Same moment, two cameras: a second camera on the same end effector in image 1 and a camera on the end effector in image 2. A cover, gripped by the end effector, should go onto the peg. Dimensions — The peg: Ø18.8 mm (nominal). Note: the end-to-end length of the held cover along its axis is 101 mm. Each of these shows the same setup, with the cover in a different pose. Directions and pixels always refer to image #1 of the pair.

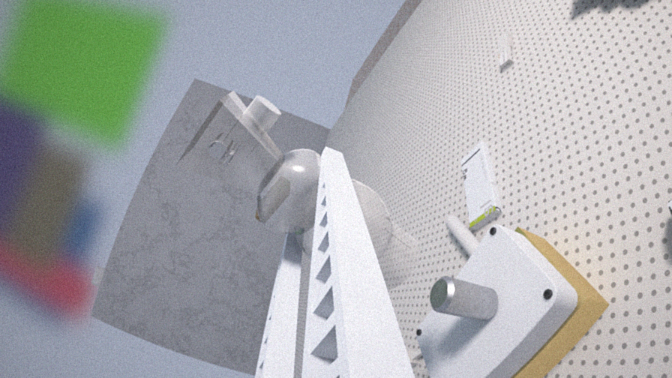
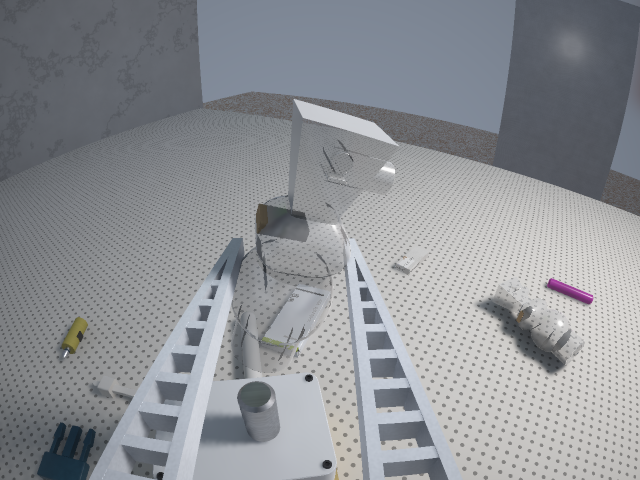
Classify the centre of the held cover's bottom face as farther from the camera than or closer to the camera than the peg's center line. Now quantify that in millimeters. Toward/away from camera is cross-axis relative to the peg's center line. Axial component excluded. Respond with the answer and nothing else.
farther, 1.9 mm
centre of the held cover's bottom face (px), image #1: (395, 262)
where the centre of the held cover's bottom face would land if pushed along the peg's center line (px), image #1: (441, 275)
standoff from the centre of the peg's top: 27.3 mm

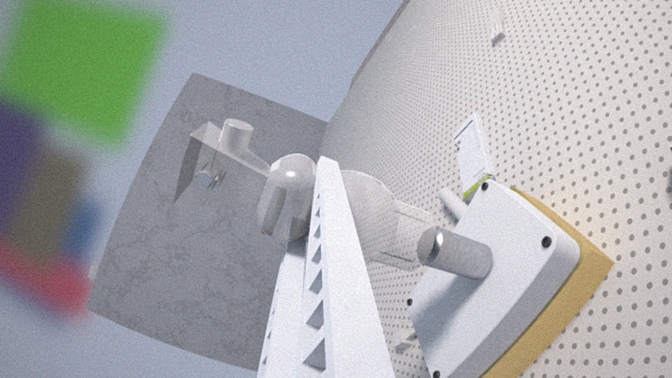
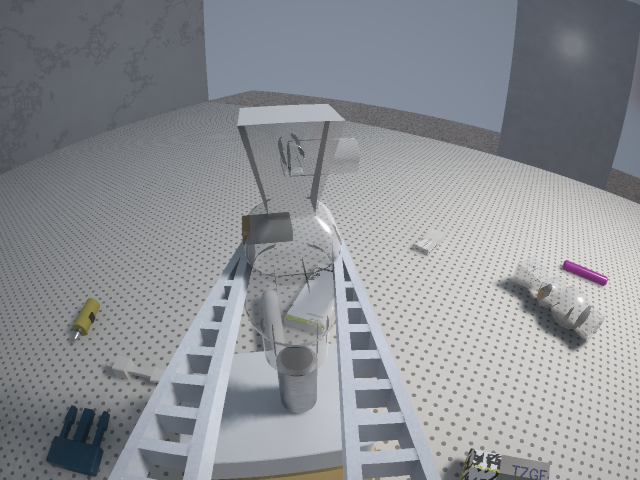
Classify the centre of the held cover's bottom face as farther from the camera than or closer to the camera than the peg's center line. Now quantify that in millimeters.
0.0 mm
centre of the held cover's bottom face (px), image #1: (417, 241)
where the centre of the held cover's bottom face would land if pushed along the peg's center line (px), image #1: (425, 244)
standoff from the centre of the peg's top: 5.0 mm

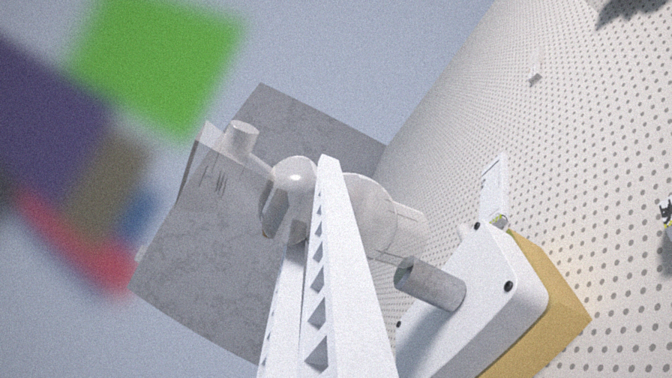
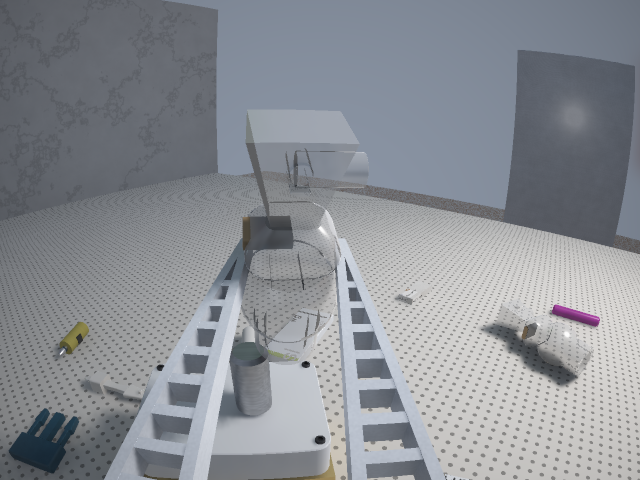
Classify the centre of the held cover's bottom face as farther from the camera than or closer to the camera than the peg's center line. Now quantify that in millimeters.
closer, 8.5 mm
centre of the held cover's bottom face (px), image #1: (408, 239)
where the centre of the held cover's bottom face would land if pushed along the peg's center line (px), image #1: (420, 244)
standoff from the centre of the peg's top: 6.4 mm

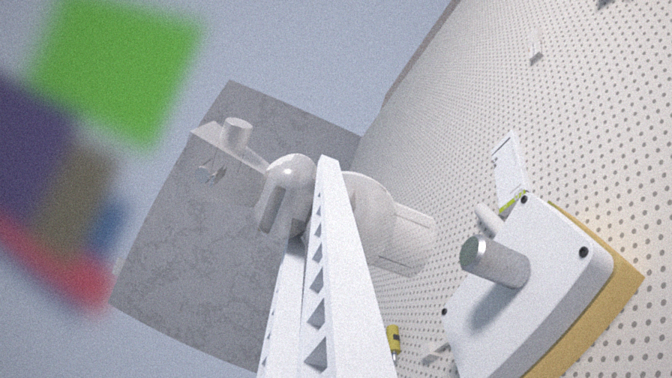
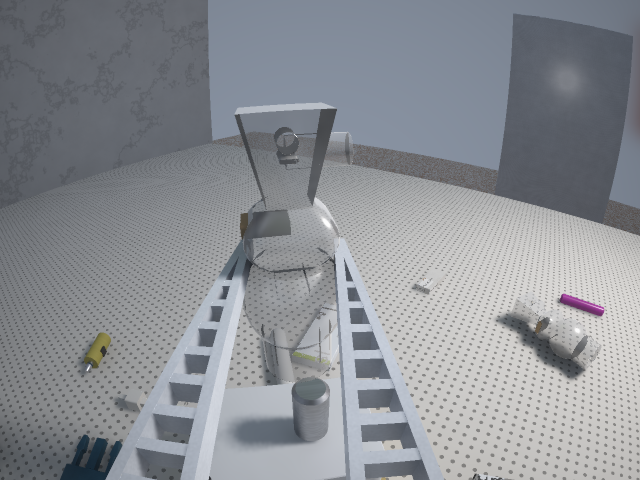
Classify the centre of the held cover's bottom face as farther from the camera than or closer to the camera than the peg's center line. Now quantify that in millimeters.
closer, 1.9 mm
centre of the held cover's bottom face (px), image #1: (419, 247)
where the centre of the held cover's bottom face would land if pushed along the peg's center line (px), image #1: (464, 266)
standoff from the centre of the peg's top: 25.9 mm

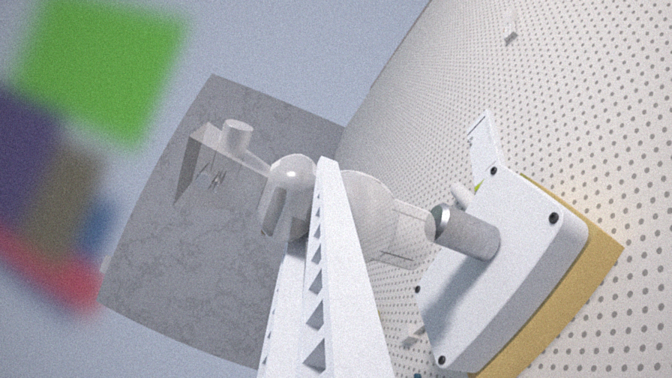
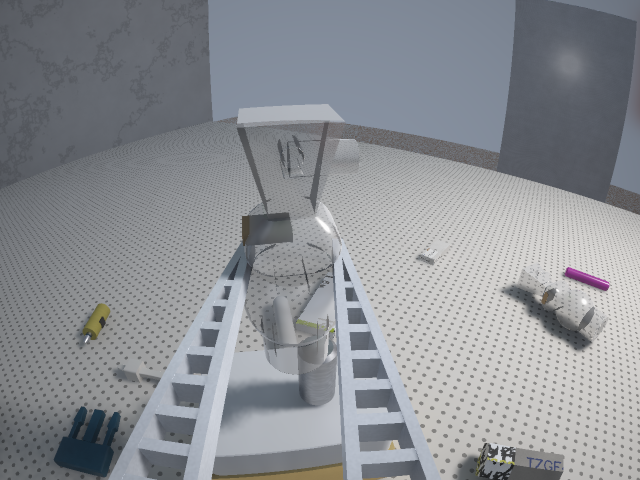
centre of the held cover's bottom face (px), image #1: (416, 240)
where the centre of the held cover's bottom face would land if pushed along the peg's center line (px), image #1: (424, 243)
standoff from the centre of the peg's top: 4.0 mm
